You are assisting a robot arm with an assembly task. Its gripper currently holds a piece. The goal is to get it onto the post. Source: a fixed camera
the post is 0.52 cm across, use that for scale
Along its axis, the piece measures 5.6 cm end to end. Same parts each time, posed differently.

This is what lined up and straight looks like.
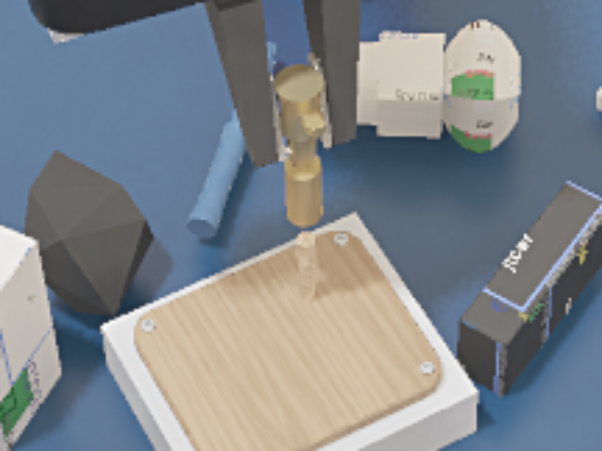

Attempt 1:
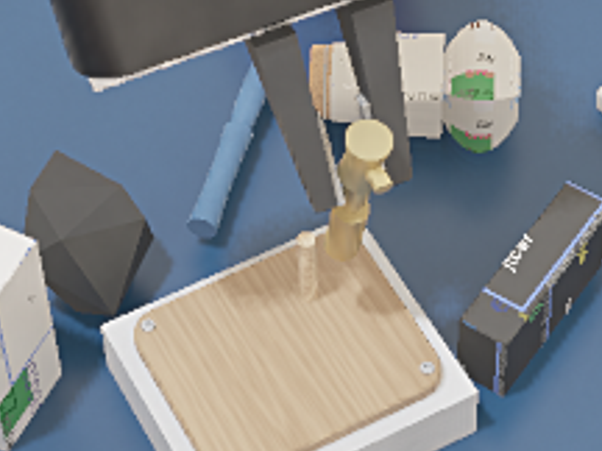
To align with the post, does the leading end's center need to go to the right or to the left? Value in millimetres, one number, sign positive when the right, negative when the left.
-10
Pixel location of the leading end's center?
(341, 245)
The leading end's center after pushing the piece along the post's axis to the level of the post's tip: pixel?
(341, 256)

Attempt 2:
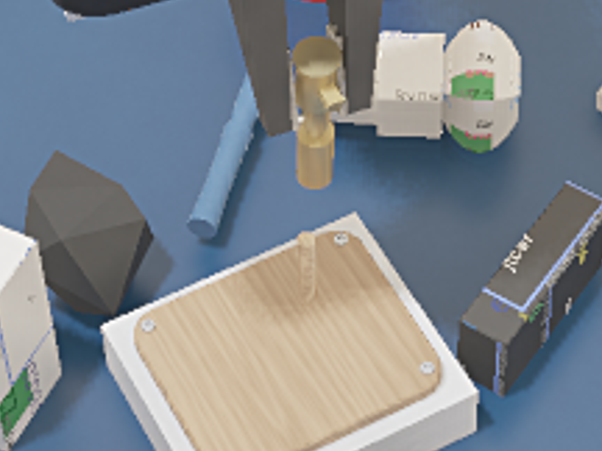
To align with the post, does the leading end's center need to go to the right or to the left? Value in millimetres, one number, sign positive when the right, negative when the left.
-3
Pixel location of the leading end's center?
(314, 174)
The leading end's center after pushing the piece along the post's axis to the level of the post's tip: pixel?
(317, 245)

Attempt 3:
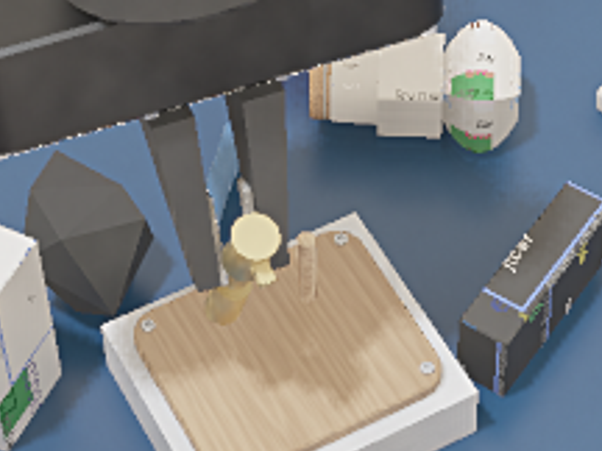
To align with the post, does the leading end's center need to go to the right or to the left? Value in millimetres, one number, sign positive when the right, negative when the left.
24
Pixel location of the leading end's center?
(222, 308)
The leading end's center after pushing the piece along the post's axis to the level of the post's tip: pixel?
(222, 312)

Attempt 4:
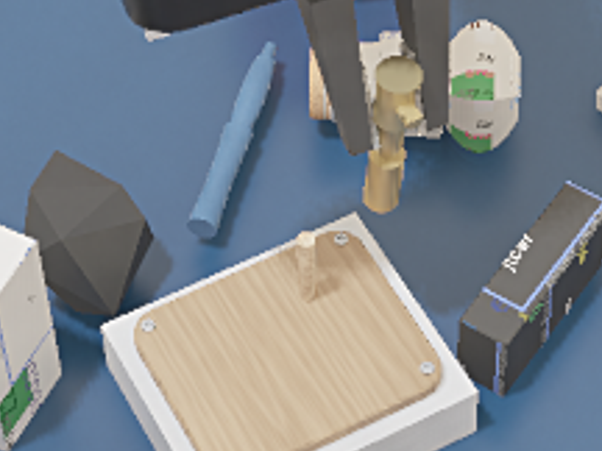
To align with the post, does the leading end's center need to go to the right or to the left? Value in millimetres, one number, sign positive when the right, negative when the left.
-21
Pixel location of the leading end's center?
(380, 198)
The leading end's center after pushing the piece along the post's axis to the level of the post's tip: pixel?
(380, 220)

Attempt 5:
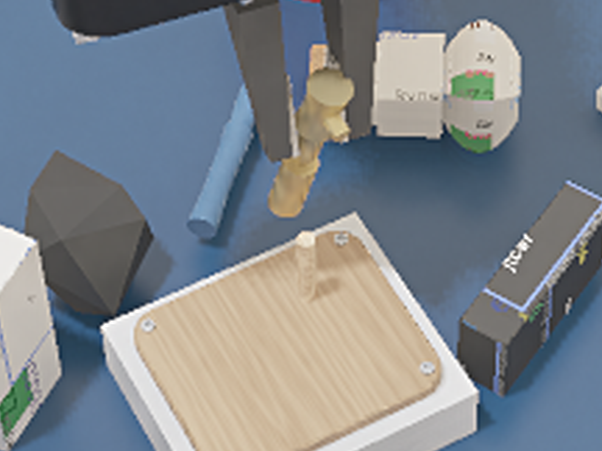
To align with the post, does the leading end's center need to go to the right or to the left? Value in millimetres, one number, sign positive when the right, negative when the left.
5
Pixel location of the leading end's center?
(284, 203)
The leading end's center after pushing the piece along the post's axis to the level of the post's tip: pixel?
(285, 214)

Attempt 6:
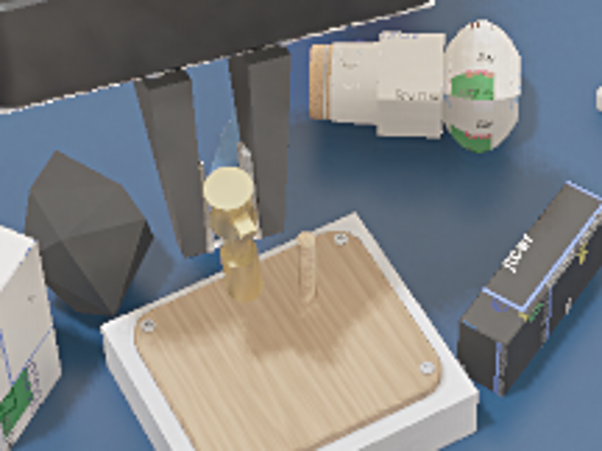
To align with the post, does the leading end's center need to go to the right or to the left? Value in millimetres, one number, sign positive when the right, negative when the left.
18
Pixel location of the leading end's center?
(244, 286)
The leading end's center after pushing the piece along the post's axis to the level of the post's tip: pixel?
(245, 290)

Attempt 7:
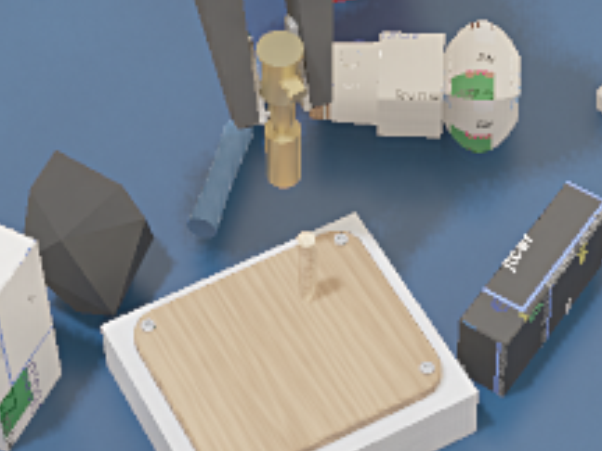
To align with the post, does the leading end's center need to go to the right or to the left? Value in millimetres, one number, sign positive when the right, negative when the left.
5
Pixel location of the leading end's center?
(284, 174)
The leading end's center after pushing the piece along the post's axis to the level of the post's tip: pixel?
(284, 185)
